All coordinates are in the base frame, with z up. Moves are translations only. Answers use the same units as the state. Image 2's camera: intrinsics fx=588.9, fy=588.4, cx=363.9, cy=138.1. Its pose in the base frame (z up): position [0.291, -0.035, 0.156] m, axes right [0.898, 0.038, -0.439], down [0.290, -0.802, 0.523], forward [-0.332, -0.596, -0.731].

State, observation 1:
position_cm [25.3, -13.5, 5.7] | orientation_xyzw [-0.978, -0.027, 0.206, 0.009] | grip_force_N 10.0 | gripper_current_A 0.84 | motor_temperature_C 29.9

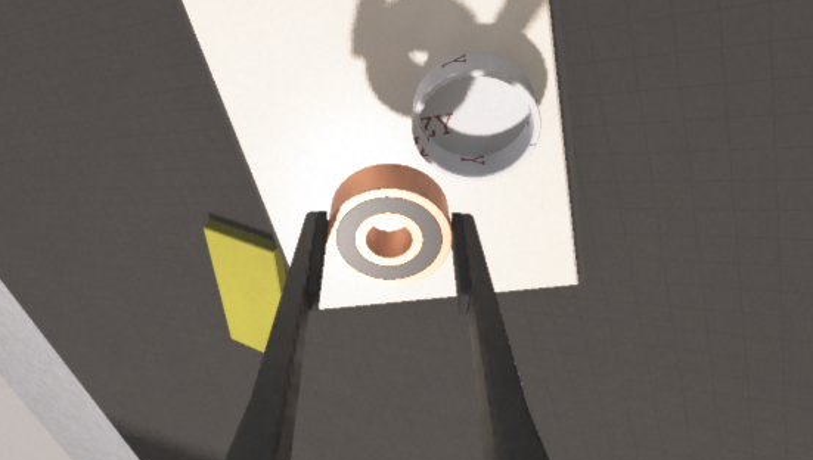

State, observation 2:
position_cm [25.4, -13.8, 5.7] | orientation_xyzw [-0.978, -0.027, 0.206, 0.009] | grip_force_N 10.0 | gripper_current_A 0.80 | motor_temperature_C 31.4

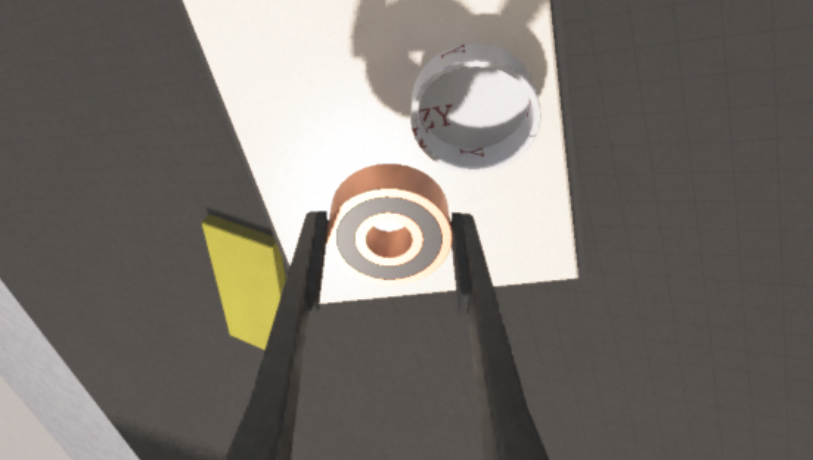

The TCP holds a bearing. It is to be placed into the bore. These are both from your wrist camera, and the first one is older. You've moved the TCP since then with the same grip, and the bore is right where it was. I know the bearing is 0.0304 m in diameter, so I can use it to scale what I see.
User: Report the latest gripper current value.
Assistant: 0.80 A
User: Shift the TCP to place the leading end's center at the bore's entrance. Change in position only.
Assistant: [1.1, 1.5, -2.9]
